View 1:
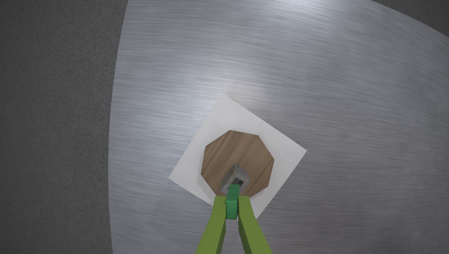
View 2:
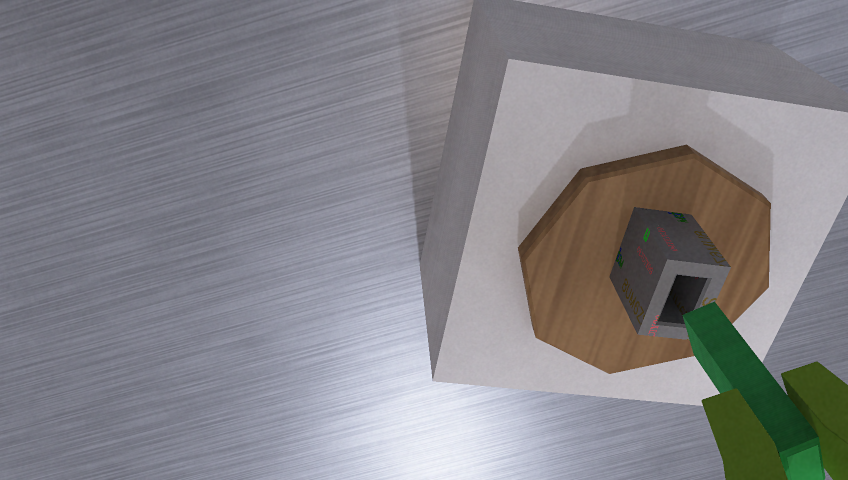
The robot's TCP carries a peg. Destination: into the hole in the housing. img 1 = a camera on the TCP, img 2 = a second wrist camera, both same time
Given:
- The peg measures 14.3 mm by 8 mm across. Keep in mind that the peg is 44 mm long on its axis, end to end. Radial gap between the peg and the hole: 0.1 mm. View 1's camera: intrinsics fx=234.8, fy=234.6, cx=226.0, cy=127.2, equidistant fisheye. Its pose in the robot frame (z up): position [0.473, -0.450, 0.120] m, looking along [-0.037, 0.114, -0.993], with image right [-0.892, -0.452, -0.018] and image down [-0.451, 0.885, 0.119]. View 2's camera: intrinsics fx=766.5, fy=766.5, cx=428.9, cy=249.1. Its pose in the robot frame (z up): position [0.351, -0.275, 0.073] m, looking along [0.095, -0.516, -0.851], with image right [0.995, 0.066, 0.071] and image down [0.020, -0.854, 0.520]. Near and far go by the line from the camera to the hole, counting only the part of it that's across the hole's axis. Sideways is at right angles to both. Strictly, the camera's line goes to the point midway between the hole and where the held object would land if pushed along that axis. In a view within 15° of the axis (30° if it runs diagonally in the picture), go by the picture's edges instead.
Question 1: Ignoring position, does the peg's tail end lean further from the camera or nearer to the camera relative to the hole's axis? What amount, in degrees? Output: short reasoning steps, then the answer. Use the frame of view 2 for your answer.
If it were straight, the peg would be seen about 43° from end-on
It's seen about 49° from end-on
Its tail end leans 49 - 43 = 6° further from the camera, so its leading end points nearer to the camera
Answer: further, 6°
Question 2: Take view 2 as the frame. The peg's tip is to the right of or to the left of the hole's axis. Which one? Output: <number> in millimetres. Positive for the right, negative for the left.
0.8
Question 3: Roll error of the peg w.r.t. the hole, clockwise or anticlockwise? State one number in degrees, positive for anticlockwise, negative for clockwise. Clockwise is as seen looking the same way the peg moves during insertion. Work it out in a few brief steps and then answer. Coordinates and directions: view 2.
Across its leading end, its midline runs from (690, 331) to (714, 321)
Matched to the hole, that would run from (690, 325) to (713, 326)
So it's rolled about 33° anticlockwise
Answer: 33
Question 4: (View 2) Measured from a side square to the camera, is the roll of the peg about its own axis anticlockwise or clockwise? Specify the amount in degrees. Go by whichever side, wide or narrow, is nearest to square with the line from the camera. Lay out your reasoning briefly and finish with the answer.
Across its leading end, its midline runs from (690, 331) to (714, 321)
Square to the camera, that would run from (691, 333) to (713, 319)
So it's rolled about 14° clockwise
Answer: clockwise, 14°
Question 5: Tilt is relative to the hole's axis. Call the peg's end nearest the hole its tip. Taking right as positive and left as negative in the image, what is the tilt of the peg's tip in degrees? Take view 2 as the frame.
-3°
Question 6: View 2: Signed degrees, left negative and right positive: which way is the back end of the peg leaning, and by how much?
+3°
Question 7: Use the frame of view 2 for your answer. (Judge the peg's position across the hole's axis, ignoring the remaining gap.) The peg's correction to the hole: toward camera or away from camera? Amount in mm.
Away from camera, 0.7 mm.
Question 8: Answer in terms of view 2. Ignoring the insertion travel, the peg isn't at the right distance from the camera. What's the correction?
Move it farther from the camera.
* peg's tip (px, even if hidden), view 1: (234, 191)
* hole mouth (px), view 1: (235, 186)
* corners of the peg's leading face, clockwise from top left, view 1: (231, 184), (238, 185), (238, 198), (231, 198)
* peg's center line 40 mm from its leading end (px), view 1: (231, 208)
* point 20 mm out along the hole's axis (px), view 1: (235, 194)
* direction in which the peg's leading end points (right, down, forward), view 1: [0.09, -0.03, 1.00]
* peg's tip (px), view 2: (702, 326)
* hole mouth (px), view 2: (683, 301)
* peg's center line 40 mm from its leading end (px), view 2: (794, 454)
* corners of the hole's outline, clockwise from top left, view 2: (677, 276), (708, 279), (688, 326), (658, 322)
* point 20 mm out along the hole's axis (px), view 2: (713, 351)
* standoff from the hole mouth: 11.7 mm
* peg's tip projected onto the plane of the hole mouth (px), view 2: (684, 298)
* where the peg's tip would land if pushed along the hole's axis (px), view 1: (234, 187)
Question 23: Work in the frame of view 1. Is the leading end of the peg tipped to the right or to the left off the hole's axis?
right
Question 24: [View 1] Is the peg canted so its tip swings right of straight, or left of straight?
Right
